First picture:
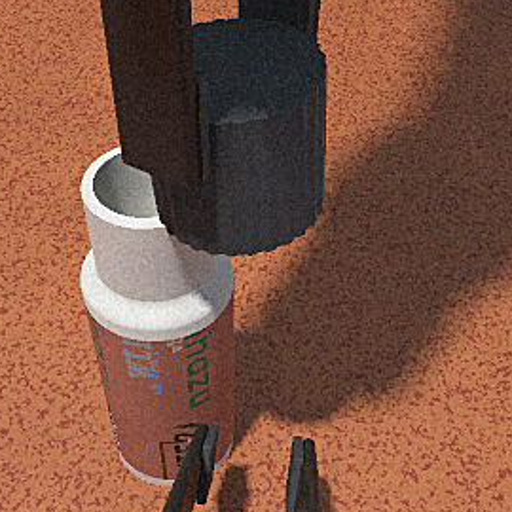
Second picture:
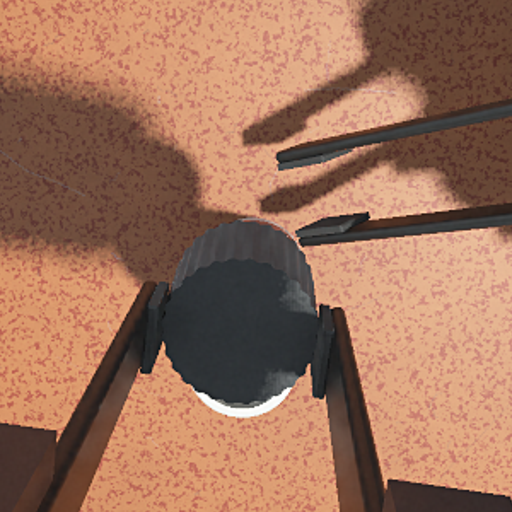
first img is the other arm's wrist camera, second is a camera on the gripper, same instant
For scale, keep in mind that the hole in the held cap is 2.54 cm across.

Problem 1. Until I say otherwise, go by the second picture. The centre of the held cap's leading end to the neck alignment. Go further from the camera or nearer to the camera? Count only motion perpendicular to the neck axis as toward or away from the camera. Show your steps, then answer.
The second picture: leading end at x=244, y=286, neck at x=241, y=366
The first picture: leading end at x=240, y=198, neck at x=146, y=181
Let g be the gap along the axis, d the offset away from the second picture's camera, and s the offset to the right in the second picture
s ≈ -1.6 mm
In the second picture it looks -17.0 mm out along the axis: 0.36 g + 0.93 d + 0.01 s = -17.0
In the first picture it looks -4.4 mm out along the axis: 0.78 g + 0.39 d - 0.49 s = -4.4
Solving: g = 3.1 mm, d = -19.5 mm
=> further

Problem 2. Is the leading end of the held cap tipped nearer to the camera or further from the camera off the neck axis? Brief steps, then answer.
Leading end at x=244, y=286
20 mm back along its center line: x=240, y=322
If it were straight, that would be at x=240, y=314
The difference has a component of 7.6 px further from the camera
At about 4.9 px/mm, that's 7.6 / 4.9 = 1.6 mm
Its tail end leans asin(1.6 / 20) = 5° that way, so its leading end points nearer to the camera
=> nearer

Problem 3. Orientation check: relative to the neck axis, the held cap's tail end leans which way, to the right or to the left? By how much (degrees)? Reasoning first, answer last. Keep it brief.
Leading end at x=244, y=286
20 mm back along its center line: x=240, y=322
If it were straight, that would be at x=240, y=314
The difference has a component of 1.6 px to the right
At about 5.13 px/mm, that's 1.6 / 5.13 = 0.3 mm
Its tail end leans asin(0.3 / 20) = 1° that way, so its leading end points to the left
=> right, 1°
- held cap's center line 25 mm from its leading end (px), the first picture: x=229, y=69
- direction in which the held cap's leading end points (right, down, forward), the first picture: [0.06, 0.62, 0.79]
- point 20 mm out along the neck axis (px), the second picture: x=237, y=401
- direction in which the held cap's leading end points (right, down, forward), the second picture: [0.04, -0.29, 0.96]
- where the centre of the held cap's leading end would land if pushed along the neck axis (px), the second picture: x=244, y=283
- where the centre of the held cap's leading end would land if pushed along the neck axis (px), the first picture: x=240, y=211
